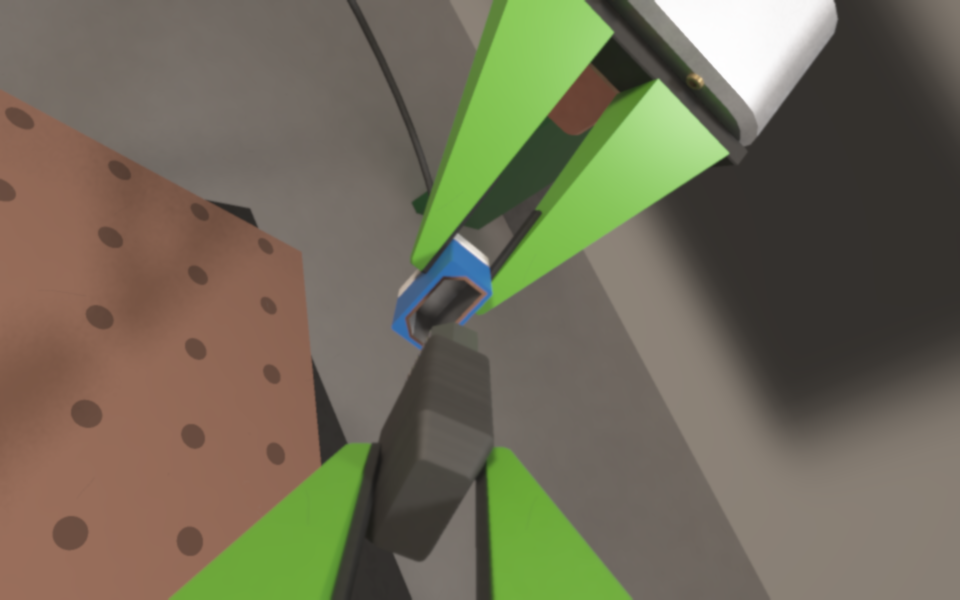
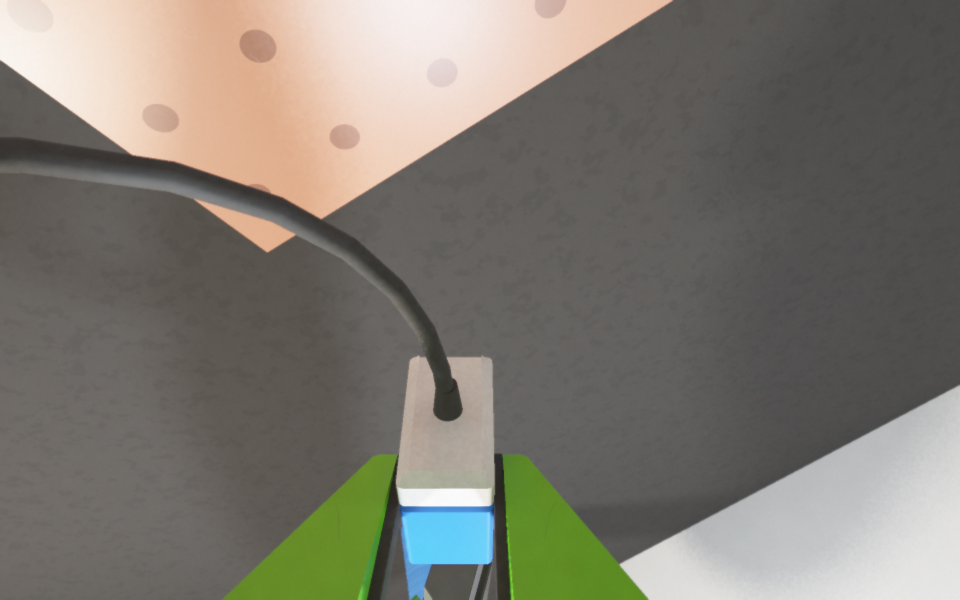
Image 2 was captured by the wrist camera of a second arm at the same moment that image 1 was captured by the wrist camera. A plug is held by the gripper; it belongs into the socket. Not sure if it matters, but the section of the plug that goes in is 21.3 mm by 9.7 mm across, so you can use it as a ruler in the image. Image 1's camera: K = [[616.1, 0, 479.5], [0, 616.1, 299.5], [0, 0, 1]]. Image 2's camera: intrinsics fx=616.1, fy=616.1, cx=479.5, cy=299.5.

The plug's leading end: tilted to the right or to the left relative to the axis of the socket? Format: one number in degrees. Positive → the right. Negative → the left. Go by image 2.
4
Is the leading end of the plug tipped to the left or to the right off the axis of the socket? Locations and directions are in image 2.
Right
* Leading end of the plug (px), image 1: [438, 361]
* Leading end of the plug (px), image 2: [456, 559]
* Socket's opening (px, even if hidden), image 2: [452, 495]
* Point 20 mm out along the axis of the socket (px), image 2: [455, 546]
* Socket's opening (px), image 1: [441, 310]
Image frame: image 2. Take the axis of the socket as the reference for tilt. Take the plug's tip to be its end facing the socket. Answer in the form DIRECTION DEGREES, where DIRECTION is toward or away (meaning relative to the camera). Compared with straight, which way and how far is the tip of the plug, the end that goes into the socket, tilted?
away 2
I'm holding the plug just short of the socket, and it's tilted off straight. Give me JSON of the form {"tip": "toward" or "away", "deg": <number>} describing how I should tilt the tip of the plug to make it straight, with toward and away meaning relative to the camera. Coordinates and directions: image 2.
{"tip": "toward", "deg": 2}
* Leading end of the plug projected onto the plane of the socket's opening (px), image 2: [452, 495]
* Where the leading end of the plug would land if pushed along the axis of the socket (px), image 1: [441, 310]
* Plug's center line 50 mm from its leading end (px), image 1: [421, 507]
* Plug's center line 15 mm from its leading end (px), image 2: [454, 592]
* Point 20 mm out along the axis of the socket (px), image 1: [439, 347]
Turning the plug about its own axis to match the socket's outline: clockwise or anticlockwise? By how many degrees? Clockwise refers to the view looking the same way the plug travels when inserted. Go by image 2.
Clockwise, 15 degrees
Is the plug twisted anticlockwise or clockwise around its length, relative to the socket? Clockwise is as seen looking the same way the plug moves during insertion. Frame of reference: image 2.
Anticlockwise
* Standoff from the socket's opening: 26 mm
